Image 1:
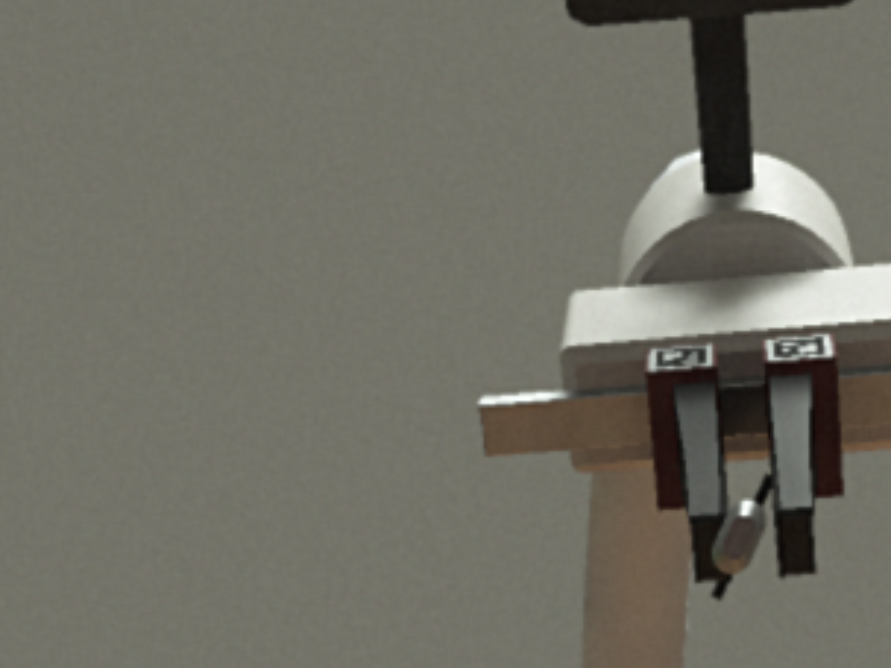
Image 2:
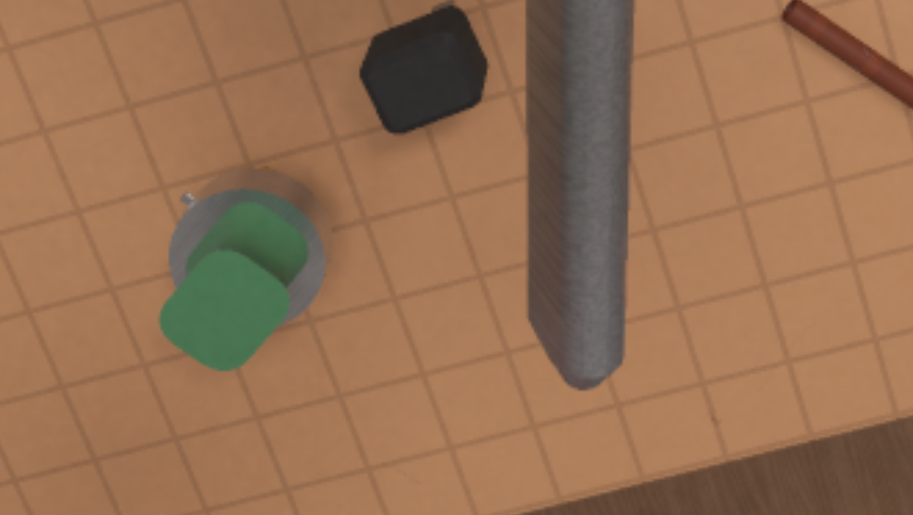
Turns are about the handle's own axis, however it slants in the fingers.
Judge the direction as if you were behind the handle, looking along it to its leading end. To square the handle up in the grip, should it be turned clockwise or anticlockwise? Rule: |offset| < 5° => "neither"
clockwise
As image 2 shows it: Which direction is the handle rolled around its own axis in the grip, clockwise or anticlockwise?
anticlockwise
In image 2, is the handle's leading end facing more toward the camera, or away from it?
away
